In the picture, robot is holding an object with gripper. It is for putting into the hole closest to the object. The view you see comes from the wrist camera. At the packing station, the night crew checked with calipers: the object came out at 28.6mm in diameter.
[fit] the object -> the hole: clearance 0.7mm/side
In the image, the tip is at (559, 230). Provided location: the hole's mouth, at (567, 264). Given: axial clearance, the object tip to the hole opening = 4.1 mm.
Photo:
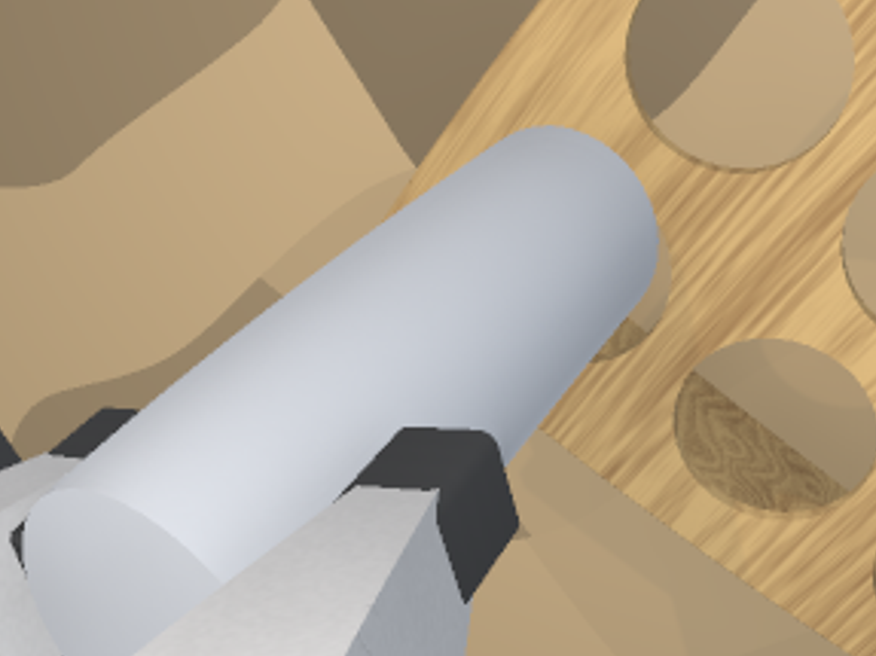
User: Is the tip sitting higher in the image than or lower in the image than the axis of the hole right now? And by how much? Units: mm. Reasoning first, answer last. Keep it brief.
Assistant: Tip at (559, 230), hole at (567, 264)
Gap along the axis ≈ 4.1 mm
Pushed straight in, it lands at (569, 219)
Its miss has a component of 45.7 px up in the image
Scale that way ≈ 6.99 px/mm
Offset = 45.7 / 6.99 = 6.5 mm
Final answer: Higher, 6.5 mm
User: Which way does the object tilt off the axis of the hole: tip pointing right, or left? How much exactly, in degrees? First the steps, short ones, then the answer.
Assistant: Tip at (559, 230)
50 mm back along its center line: (363, 417)
If it were straight, that would be at (410, 413)
The difference has a component of 49.0 px left
At about 8.52 px/mm, that's 49.0 / 8.52 = 5.8 mm
Its rear end leans asin(5.8 / 50) = 7° that way, so its tip points right
Final answer: Right, 7°
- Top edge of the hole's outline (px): (550, 159)
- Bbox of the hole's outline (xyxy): [468, 159, 671, 363]
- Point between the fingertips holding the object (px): (287, 465)
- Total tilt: 7°
